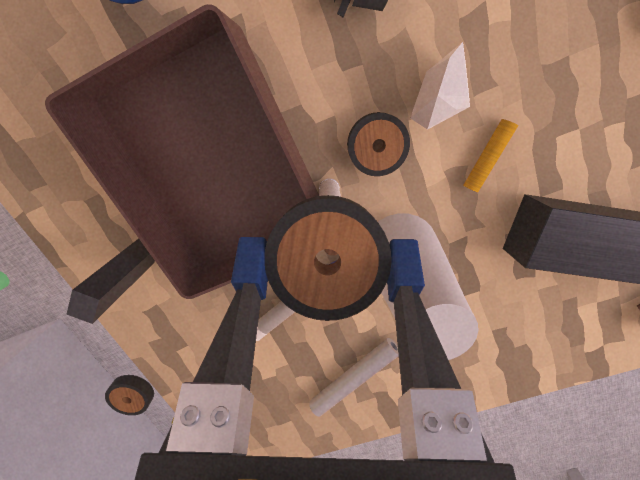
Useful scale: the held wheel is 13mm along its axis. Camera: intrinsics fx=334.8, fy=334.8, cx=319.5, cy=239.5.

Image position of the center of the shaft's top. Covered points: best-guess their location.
[332, 248]

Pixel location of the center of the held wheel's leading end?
[327, 252]

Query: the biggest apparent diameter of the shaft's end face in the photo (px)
14 px

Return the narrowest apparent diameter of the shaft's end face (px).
13 px

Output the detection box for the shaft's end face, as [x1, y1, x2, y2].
[325, 241, 340, 254]

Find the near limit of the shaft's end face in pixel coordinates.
[332, 241]

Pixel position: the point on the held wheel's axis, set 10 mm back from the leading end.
[327, 259]

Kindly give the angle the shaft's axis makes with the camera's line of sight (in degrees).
25°

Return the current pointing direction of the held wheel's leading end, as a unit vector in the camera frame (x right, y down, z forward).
[0.03, -0.22, 0.97]

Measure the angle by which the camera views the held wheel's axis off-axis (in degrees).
15°

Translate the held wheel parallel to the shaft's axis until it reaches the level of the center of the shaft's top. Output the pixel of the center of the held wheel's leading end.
[326, 224]

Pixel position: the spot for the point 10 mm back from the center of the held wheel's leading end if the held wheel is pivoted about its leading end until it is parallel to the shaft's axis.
[327, 264]

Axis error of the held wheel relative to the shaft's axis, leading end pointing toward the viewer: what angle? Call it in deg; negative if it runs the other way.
-10

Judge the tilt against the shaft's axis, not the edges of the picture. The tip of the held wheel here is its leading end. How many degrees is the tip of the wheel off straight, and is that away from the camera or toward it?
10°, away from the camera

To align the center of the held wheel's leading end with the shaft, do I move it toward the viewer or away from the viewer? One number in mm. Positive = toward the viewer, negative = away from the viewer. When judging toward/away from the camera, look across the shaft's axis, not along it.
-12.8

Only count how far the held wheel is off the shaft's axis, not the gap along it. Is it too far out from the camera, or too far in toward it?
Too far in toward the camera, 12.8 mm.

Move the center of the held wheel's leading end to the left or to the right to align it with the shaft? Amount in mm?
right, 2.4 mm

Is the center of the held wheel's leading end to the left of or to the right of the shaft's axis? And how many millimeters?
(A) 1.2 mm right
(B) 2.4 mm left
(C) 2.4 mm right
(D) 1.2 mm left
B
